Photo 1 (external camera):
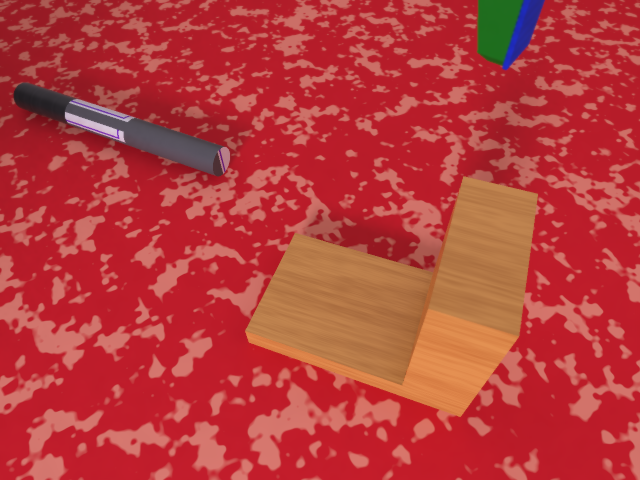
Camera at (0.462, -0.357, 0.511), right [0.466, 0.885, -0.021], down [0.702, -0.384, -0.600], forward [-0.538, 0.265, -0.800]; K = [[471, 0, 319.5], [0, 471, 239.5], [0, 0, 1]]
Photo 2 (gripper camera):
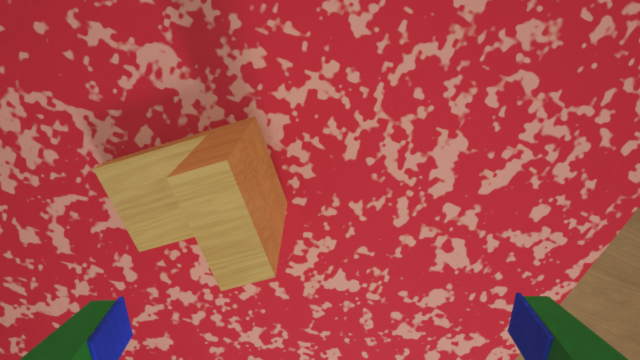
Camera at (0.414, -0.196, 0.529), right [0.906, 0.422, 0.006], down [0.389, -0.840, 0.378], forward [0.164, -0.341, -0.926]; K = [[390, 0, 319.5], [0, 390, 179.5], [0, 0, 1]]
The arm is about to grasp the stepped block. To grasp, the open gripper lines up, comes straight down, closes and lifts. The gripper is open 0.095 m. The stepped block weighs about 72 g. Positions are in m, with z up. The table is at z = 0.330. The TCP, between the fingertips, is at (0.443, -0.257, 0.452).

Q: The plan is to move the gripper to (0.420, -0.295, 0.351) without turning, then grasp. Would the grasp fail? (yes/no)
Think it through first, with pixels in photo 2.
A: Open fingertips: (153, 217) and (339, 216)
Their height above the table: 0.021 m
Way in: clear.
The fingers overlap it by 0.047 m from their tips.
Width at the pads: 0.025 m
Once gripped, the pads press on it about 5° from head-on.
Weight: about 72 g
Center of mass: (218, 193), 0.025 m horizontally from the middle of where it's gripped
The pads can hold that.
Answer: no

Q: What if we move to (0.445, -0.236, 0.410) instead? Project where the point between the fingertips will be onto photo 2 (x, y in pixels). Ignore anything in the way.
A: (353, 181)

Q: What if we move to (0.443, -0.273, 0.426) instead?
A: (299, 296)
